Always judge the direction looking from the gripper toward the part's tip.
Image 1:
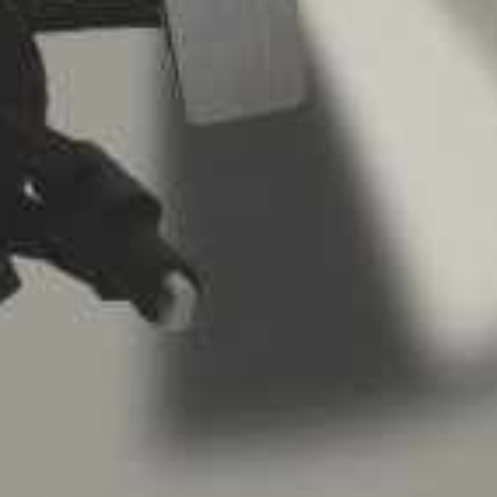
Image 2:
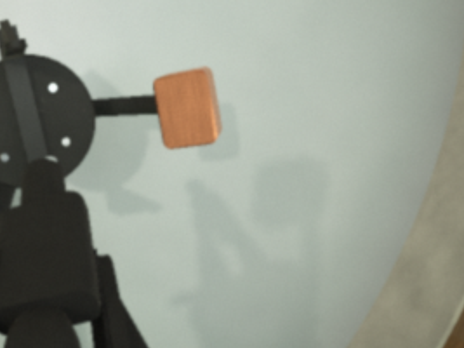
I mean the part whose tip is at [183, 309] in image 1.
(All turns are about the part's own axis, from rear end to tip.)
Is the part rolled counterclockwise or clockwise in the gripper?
counterclockwise
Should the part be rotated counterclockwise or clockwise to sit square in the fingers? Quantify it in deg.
clockwise, 27.9°
